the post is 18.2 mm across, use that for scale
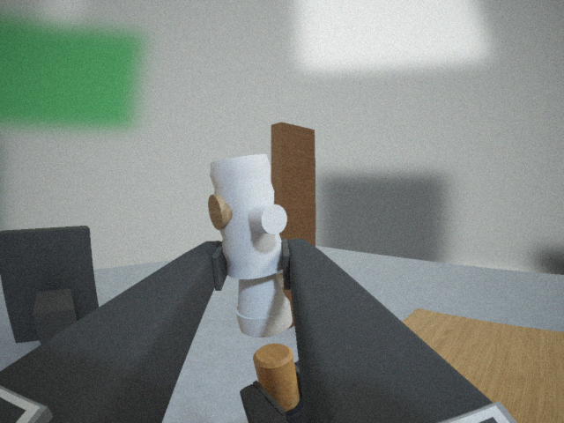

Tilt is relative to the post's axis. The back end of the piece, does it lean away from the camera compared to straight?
Yes
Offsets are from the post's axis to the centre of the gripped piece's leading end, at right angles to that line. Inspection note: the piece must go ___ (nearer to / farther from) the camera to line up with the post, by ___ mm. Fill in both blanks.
Nearer to, 7.2 mm
